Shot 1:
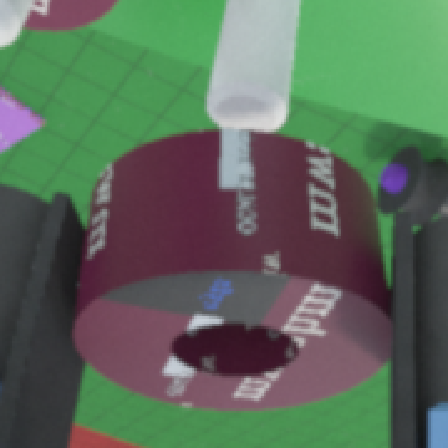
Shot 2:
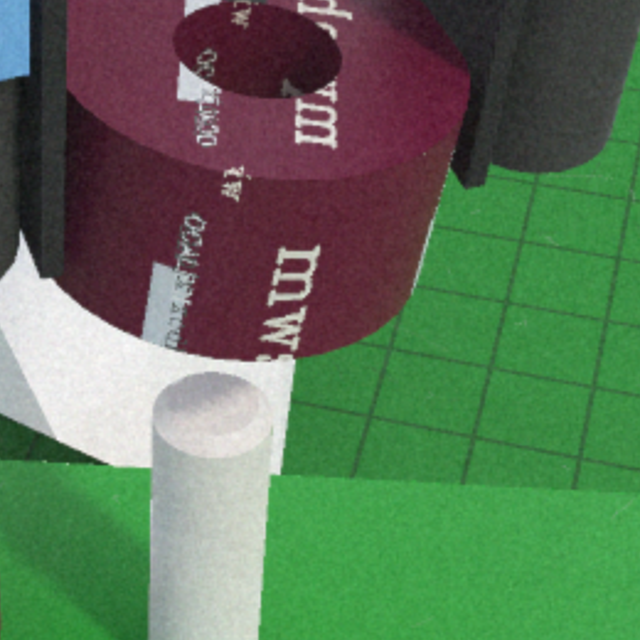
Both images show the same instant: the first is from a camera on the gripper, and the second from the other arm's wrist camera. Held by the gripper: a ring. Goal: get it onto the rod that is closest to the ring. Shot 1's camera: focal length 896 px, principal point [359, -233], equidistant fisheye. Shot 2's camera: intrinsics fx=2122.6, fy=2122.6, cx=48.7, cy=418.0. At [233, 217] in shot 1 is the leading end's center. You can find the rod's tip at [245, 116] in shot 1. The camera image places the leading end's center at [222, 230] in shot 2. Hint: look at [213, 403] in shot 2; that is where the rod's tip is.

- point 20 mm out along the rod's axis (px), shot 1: [224, 248]
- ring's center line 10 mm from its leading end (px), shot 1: [234, 295]
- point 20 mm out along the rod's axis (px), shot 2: [221, 214]
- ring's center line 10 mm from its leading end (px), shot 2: [242, 124]
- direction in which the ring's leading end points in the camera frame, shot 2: [-0.09, 0.72, 0.69]
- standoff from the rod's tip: 16.9 mm
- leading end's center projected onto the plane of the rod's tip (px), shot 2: [215, 387]
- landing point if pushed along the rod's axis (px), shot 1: [250, 107]
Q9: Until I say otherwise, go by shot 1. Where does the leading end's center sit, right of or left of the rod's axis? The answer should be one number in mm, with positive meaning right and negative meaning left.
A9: 0.5
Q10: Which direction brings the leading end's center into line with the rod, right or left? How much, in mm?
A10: 0.5 mm left
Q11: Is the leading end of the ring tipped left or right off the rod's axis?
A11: left
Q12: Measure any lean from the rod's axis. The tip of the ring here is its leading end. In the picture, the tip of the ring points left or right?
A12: left
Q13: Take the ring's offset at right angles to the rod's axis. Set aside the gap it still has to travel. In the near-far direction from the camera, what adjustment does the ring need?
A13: Move it farther from the camera.
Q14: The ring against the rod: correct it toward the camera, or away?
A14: away
